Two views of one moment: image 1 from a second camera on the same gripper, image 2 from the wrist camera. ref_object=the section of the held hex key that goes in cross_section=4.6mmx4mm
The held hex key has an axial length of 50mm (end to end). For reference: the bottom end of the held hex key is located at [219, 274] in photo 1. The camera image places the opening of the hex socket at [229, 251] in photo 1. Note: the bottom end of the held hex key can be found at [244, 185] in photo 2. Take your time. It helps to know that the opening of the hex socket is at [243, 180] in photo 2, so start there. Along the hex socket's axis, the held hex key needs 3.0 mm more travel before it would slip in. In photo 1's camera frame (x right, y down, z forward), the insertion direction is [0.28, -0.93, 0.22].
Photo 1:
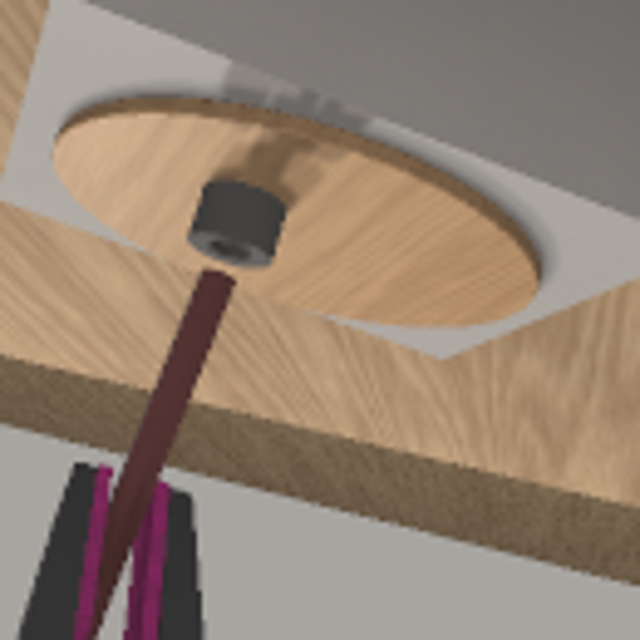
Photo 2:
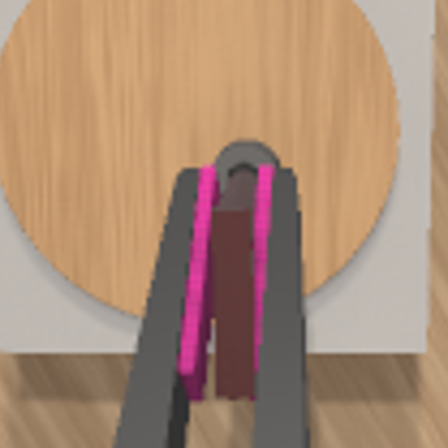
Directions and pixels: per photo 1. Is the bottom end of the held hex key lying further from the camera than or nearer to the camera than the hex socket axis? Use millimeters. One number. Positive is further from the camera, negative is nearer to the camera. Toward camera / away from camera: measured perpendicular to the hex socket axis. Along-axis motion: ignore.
0
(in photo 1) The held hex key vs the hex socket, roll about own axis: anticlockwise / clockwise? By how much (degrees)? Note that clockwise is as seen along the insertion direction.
Can't tell exactly from this view: somewhere between 6° clockwise and 26° anticlockwise. A closer look or another angle would help.
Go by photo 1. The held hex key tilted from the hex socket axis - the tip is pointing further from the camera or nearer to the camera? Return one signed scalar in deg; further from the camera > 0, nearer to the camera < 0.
-5
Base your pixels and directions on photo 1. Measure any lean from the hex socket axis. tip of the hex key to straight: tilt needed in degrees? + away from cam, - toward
+5°
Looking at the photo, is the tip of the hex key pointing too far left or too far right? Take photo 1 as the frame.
It's pointing too far right.
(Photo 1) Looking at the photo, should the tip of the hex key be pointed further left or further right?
It should be pointed further left.
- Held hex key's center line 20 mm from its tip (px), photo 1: [153, 440]
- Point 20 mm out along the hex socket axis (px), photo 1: [177, 418]
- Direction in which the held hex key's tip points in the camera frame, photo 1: [0.36, -0.92, 0.14]
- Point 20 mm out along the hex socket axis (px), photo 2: [229, 210]
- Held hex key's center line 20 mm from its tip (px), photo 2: [240, 200]
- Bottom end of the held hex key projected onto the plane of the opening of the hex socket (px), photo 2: [246, 181]
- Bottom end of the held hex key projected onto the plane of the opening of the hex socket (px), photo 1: [226, 250]
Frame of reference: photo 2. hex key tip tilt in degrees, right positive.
-4
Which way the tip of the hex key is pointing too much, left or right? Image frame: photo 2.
It points too much to the left.
